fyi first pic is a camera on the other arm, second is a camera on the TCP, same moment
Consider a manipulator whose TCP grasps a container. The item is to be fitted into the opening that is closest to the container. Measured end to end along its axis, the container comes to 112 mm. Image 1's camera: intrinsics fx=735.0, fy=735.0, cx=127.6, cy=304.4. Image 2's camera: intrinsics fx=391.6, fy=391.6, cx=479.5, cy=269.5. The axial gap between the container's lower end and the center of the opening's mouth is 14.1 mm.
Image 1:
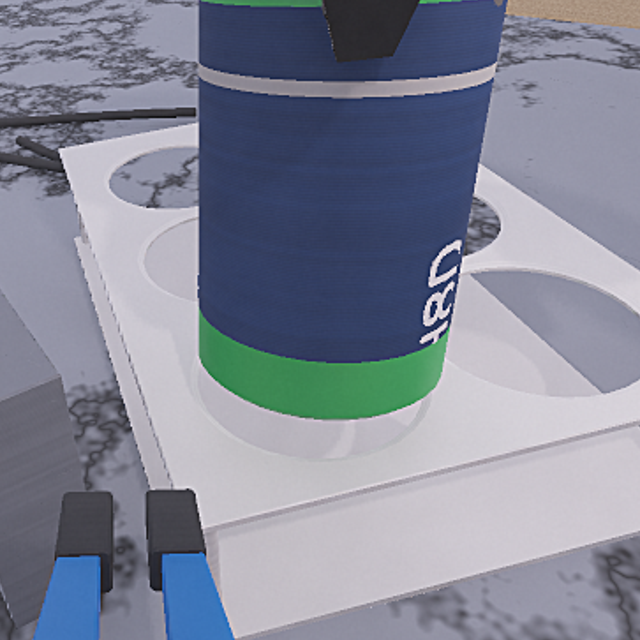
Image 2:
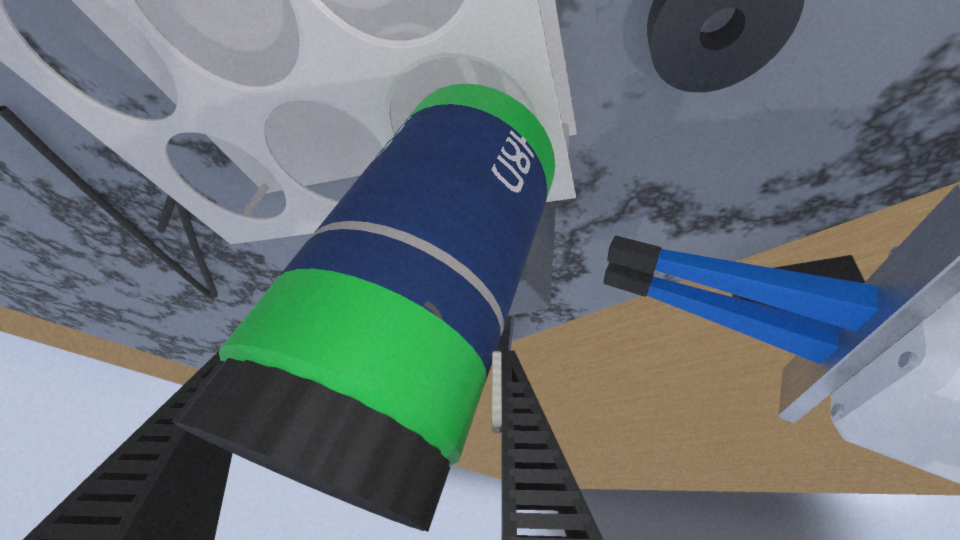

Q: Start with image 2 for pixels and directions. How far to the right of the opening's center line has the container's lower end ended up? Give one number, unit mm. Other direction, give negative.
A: 9.7
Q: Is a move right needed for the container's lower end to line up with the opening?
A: no
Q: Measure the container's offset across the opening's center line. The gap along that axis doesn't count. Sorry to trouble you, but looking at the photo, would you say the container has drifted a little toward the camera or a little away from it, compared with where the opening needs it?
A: toward
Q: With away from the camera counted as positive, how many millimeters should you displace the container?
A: 3.1 mm
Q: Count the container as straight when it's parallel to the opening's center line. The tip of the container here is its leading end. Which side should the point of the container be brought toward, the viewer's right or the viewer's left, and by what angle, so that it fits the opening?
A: The viewer's left, 10°
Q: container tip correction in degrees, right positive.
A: -10
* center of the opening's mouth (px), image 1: (306, 373)
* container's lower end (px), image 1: (315, 356)
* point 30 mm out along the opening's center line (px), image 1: (311, 277)
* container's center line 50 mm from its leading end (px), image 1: (332, 149)
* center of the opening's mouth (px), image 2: (460, 132)
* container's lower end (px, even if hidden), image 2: (480, 157)
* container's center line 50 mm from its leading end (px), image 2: (427, 255)
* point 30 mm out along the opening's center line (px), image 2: (445, 185)
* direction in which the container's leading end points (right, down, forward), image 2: [0.31, -0.75, 0.59]
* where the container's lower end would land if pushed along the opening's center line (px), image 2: (486, 133)
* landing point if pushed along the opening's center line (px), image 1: (313, 400)
